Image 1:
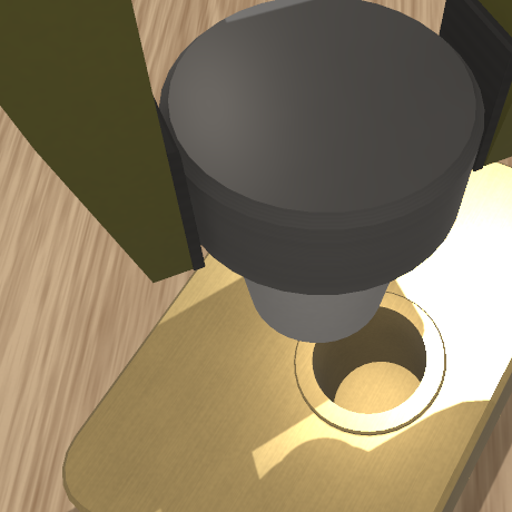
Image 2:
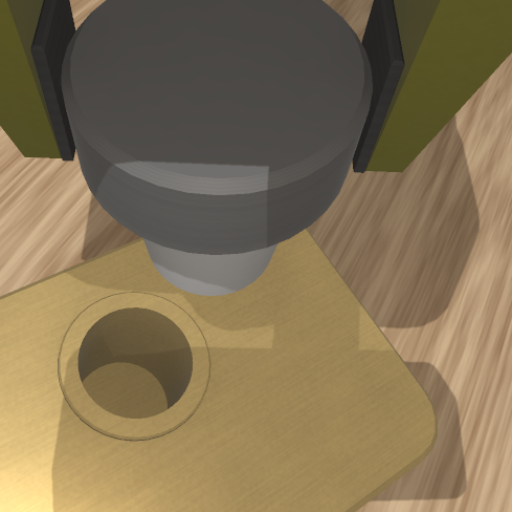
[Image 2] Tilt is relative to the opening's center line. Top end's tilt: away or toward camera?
toward
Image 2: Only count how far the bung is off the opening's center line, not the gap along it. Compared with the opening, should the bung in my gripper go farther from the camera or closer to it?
It should go closer to the camera.
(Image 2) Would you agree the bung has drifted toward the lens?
No
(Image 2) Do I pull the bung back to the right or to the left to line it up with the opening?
left
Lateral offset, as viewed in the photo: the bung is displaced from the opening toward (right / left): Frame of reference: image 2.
Right
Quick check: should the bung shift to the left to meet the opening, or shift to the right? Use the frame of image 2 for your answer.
It should shift to the left.
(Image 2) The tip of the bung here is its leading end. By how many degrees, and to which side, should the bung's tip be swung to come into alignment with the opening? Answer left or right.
10.3 degrees, left
